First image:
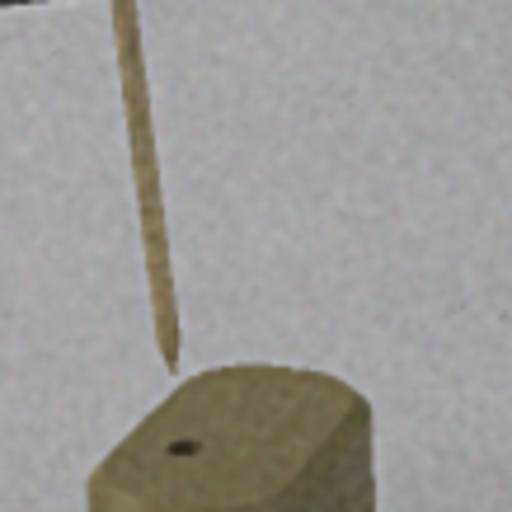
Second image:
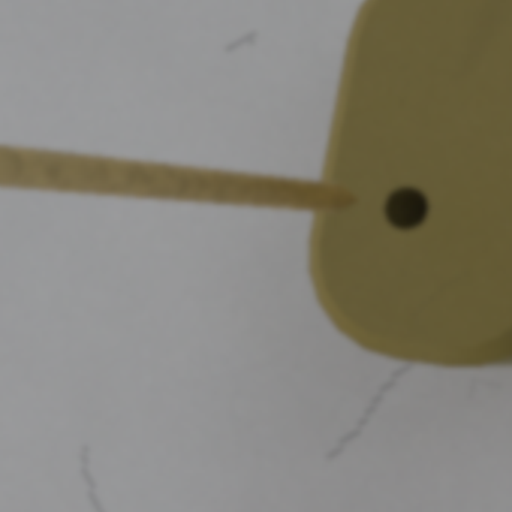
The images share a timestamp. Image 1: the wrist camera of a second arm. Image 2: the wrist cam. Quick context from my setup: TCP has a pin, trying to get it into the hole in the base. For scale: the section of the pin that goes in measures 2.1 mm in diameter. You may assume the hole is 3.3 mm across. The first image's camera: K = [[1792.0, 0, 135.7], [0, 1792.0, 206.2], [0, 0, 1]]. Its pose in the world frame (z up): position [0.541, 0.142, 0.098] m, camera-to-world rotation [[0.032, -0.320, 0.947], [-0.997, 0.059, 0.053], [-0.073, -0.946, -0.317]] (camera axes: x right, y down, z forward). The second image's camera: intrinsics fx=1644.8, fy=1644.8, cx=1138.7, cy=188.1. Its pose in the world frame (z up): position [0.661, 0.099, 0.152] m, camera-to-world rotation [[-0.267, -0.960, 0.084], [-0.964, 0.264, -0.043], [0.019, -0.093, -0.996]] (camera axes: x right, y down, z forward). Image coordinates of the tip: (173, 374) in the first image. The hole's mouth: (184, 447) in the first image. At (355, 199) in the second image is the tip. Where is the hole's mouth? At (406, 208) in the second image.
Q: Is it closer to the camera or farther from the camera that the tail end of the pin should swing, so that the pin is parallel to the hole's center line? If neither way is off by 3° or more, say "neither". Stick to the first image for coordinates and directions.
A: neither

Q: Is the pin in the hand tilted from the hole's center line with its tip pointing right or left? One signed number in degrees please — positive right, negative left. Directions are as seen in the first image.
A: +3

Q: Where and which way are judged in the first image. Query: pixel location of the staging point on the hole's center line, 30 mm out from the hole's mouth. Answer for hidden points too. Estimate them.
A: (161, 124)

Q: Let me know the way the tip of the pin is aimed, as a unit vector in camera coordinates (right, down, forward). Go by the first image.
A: [0.13, 0.93, 0.34]

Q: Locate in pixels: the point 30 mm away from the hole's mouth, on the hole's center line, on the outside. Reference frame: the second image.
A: (184, 165)

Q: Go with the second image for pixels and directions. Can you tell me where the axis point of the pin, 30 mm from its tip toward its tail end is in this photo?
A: (71, 172)

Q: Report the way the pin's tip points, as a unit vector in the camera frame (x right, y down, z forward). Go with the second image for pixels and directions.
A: [0.03, 0.06, 1.00]

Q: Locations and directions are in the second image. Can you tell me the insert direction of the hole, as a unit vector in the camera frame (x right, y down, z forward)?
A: [-0.02, 0.09, 1.00]

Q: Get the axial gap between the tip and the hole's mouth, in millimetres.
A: 7.1 mm

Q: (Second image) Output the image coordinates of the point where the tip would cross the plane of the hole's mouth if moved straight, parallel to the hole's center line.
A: (398, 208)

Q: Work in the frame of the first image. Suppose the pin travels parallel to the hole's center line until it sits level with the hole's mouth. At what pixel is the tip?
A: (178, 447)
